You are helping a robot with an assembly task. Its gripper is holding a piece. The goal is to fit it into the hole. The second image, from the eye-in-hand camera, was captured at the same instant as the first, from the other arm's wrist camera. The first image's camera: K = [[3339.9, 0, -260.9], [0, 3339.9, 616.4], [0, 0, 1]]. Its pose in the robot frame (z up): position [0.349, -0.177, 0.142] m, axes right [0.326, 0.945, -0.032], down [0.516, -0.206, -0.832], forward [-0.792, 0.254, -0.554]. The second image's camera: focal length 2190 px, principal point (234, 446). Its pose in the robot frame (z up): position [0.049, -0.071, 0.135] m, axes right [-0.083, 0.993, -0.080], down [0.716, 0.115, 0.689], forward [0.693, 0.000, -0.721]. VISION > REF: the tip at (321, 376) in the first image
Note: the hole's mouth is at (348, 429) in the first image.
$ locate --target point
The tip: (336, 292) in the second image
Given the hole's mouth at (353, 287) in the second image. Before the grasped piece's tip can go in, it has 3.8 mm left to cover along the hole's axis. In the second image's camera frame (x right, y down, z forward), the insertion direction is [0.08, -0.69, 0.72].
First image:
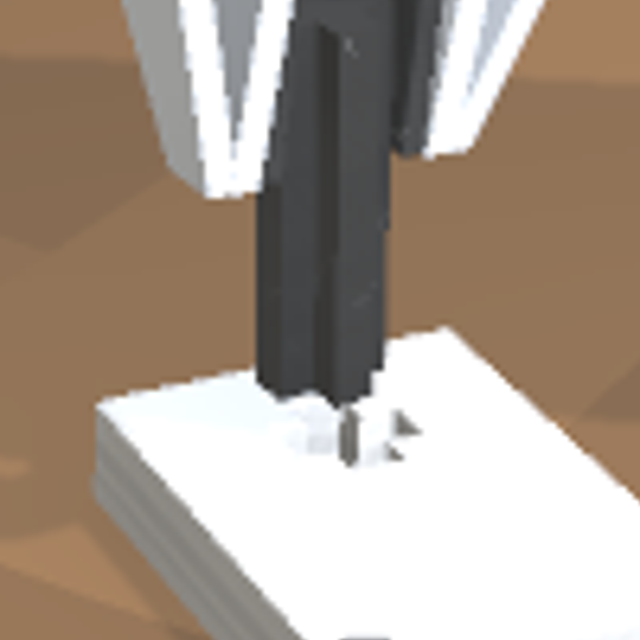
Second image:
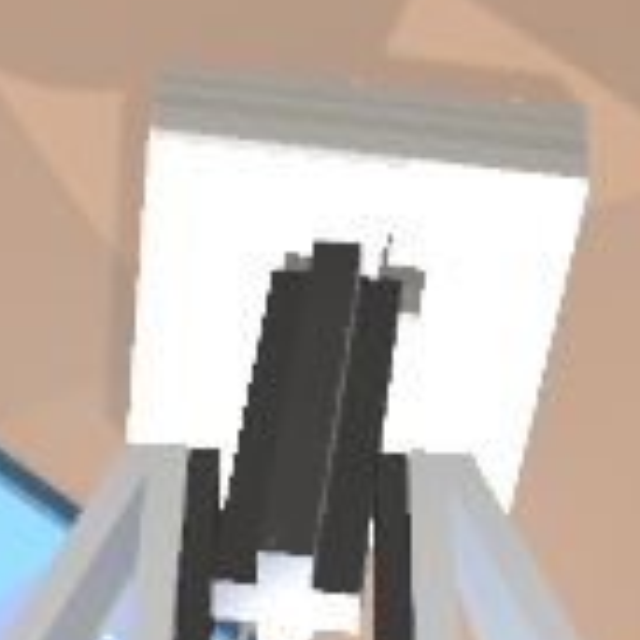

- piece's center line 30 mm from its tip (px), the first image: (325, 19)
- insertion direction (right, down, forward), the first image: [0.03, 0.83, 0.55]
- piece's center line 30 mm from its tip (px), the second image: (285, 596)
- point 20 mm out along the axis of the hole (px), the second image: (341, 475)
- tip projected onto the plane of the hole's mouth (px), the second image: (339, 259)
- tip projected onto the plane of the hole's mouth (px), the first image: (318, 418)

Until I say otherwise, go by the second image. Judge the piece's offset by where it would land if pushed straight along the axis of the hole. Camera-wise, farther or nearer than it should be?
Nearer

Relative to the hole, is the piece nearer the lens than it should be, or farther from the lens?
Nearer

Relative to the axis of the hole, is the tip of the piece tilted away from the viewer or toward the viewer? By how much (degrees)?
0°

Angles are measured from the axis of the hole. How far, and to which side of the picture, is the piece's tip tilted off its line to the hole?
4° to the right

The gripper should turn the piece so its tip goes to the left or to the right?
So the tip goes to the left.
